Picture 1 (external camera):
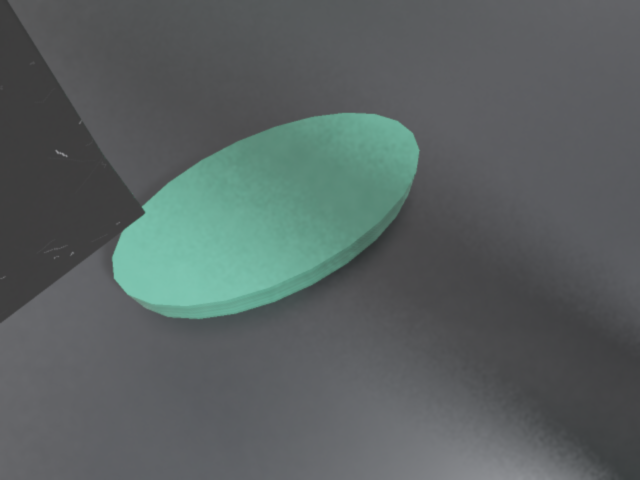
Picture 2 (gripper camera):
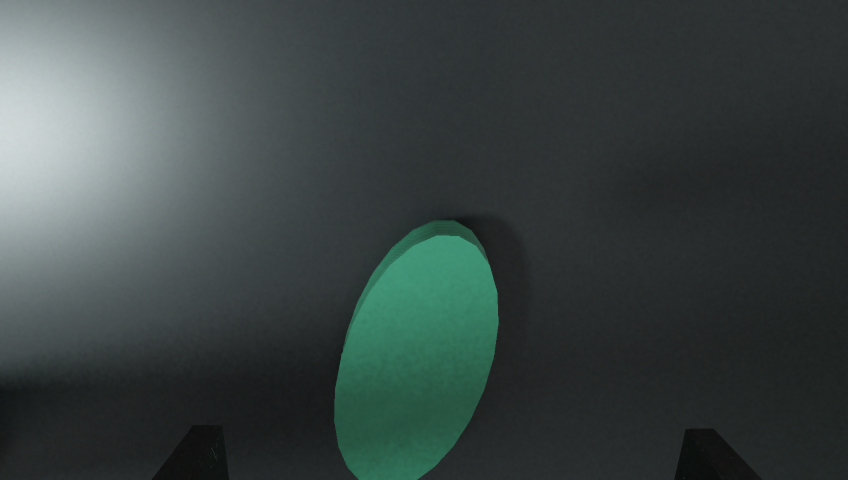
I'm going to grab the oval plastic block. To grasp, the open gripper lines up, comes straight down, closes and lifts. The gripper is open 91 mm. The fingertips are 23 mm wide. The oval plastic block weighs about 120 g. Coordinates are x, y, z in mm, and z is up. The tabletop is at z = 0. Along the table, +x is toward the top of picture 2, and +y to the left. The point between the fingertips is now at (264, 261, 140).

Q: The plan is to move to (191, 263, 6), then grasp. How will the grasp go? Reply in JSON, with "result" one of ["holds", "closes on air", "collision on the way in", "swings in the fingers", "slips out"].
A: {"result": "holds"}

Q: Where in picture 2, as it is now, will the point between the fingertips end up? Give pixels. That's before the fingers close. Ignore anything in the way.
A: (427, 387)

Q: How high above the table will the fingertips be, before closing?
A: 6 mm

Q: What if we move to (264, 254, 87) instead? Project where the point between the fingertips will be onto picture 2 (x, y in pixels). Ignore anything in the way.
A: (465, 338)
